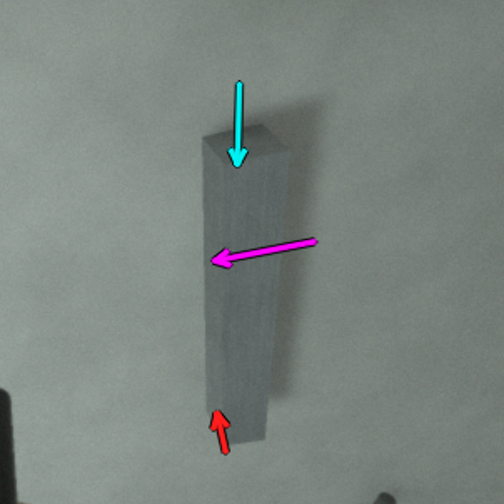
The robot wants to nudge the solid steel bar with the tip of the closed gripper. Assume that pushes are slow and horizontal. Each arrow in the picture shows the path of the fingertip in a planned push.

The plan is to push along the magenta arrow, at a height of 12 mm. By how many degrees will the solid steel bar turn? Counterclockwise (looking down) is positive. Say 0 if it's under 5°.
21
